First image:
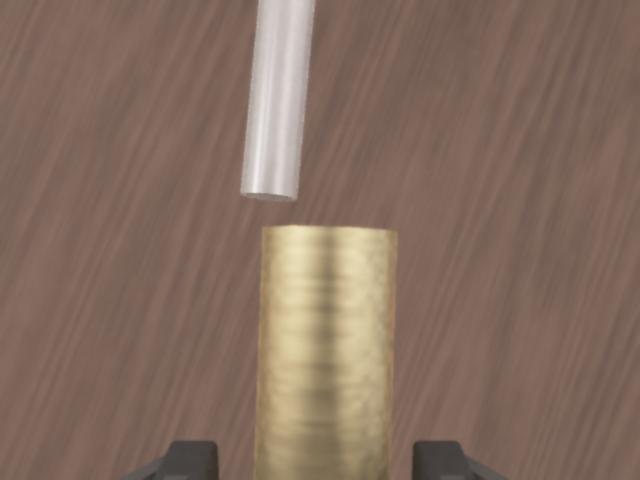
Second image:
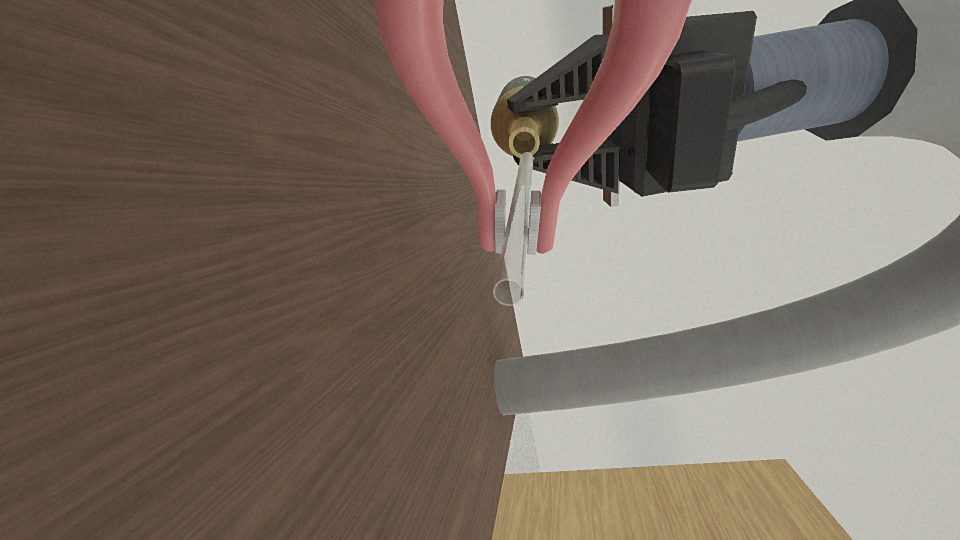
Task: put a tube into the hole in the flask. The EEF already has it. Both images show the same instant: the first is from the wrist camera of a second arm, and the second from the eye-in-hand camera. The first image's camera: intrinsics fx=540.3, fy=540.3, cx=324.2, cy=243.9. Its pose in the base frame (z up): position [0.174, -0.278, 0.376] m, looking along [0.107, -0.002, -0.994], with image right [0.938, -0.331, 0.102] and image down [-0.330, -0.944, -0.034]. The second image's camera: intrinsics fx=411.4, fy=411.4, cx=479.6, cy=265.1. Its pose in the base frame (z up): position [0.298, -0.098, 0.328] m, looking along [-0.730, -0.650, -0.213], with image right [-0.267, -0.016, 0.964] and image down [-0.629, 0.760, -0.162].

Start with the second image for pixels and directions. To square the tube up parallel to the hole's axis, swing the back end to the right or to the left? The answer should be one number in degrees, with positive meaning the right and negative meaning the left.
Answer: +2
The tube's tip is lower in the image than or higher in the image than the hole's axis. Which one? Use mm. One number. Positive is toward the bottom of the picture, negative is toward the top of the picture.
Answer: +6.8
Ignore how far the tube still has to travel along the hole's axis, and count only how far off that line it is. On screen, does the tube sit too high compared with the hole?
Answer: No
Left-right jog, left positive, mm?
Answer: 1.8 mm
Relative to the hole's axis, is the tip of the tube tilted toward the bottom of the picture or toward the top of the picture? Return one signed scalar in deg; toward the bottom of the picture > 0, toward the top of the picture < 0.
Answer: +3
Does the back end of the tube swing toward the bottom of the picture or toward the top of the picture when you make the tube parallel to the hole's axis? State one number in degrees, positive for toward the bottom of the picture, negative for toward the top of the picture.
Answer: +3
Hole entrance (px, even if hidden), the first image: (329, 230)
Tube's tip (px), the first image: (268, 196)
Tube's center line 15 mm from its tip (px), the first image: (281, 65)
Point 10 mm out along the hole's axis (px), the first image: (332, 142)
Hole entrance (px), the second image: (524, 143)
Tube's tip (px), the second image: (526, 158)
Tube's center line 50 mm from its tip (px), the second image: (523, 184)
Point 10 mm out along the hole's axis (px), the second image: (523, 147)
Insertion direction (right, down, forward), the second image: [0.10, -0.48, 0.87]
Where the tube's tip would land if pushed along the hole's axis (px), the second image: (526, 156)
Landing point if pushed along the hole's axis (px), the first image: (267, 228)
